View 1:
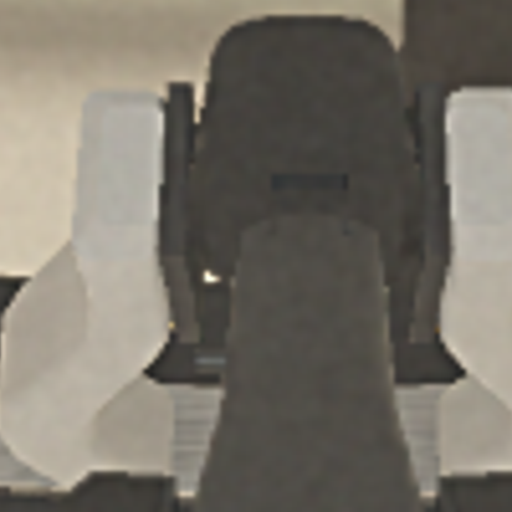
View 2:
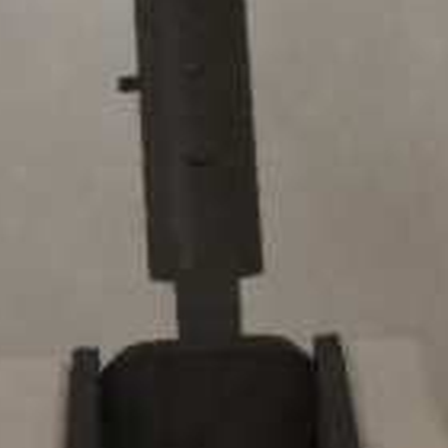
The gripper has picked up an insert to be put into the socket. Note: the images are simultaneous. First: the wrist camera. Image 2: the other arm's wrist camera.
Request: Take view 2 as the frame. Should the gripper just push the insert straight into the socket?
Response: Yes. It's lined up and straight, so guide it straight in.
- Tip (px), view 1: (309, 211)
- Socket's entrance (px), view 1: (309, 199)
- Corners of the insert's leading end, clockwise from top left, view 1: (271, 187), (347, 187), (347, 234), (272, 234)
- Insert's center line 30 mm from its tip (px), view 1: (308, 403)
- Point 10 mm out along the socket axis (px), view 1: (309, 251)
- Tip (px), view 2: (210, 334)
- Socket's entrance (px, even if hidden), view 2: (211, 360)
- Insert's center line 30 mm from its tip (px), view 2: (191, 29)
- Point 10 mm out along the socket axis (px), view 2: (205, 255)
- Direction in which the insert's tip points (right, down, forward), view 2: [0.06, 0.96, -0.26]
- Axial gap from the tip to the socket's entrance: 2.4 mm
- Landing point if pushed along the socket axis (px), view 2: (211, 360)
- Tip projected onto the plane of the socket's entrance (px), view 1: (309, 199)
